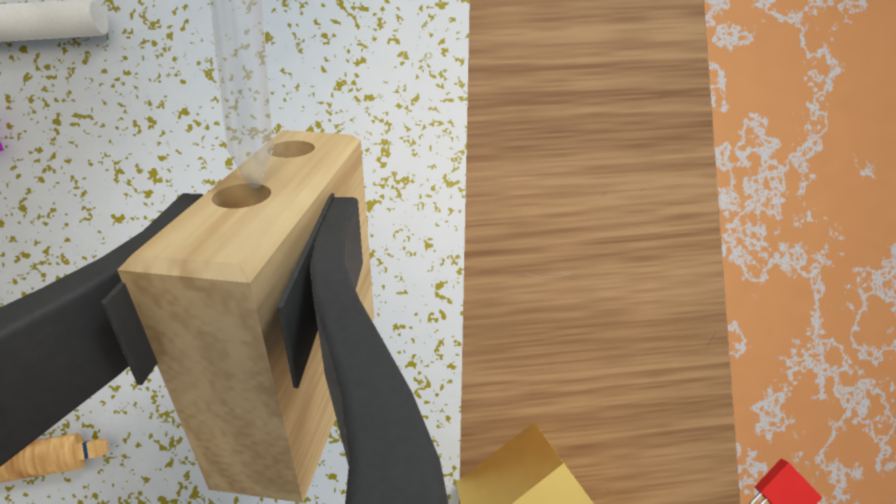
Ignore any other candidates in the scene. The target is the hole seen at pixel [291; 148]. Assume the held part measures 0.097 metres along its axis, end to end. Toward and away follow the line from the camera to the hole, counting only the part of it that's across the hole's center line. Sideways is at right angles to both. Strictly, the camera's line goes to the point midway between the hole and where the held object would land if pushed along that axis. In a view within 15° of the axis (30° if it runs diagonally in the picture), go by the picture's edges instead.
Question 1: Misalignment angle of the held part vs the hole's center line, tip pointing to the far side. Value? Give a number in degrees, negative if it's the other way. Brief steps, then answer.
If it were straight, the held part would be seen about 66° from end-on
It's seen about 73° from end-on
Its back end leans 73 - 66 = 7° to the far side, so its tip points to the near side
Answer: -7

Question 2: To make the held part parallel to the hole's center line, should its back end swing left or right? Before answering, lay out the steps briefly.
Tip at (254, 186)
20 mm back along its center line: (243, 76)
If it were straight, that would be at (231, 79)
The difference has a component of 11.6 px right
At about 6.17 px/mm, that's 11.6 / 6.17 = 1.9 mm
Its back end leans asin(1.9 / 20) = 5° that way, so its tip points left
Answer: left

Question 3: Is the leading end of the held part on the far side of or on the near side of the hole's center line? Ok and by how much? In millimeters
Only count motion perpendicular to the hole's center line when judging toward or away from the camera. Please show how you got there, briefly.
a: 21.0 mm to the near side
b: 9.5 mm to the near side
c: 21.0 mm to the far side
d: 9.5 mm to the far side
Tip at (254, 186), hole at (291, 148)
Gap along the axis ≈ 1.3 mm
Pushed straight in, it lands at (255, 192)
Its miss has a component of 38.9 px to the near side
Scale that way ≈ 1.85 px/mm
Offset = 38.9 / 1.85 = 21.0 mm
Answer: a

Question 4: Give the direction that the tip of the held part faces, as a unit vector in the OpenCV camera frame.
[-0.07, 0.91, 0.41]

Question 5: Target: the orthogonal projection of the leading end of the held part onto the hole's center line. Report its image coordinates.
(290, 143)

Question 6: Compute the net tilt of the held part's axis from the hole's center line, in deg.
9 deg
